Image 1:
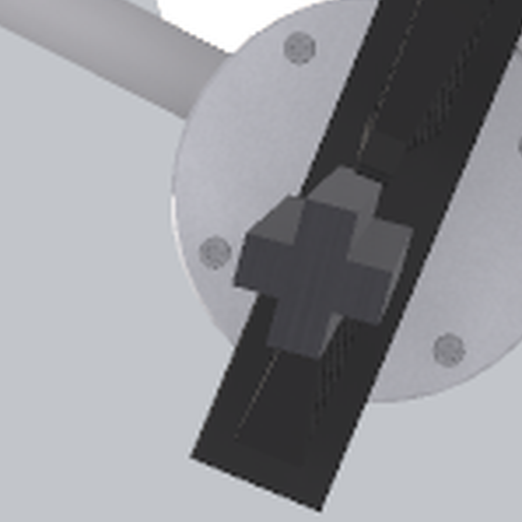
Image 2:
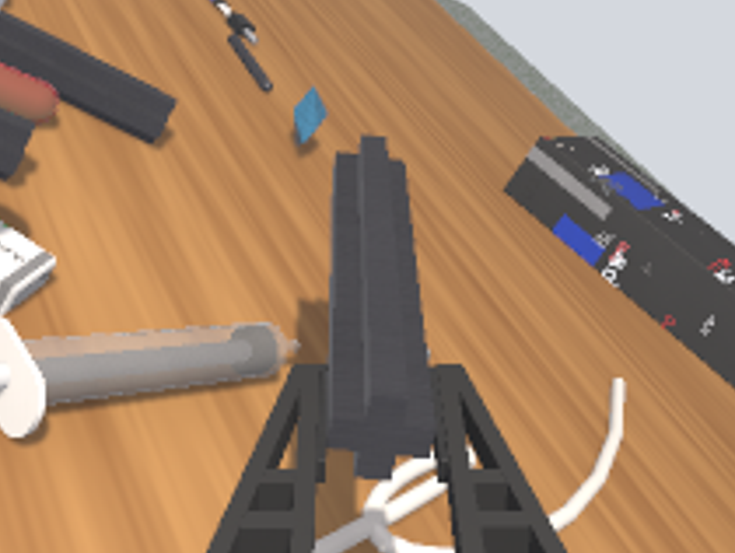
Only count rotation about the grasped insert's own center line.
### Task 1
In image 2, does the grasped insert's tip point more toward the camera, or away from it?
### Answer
Away

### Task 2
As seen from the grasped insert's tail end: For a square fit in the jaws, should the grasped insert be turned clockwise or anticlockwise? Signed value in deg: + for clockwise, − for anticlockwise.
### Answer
-8

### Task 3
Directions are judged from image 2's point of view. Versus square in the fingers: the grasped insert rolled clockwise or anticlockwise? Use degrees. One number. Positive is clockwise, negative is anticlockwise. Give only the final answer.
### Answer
8

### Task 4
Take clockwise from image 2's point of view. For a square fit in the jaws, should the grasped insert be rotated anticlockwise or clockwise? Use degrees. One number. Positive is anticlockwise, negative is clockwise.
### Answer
8

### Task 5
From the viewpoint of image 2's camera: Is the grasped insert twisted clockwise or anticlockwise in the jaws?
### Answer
Clockwise
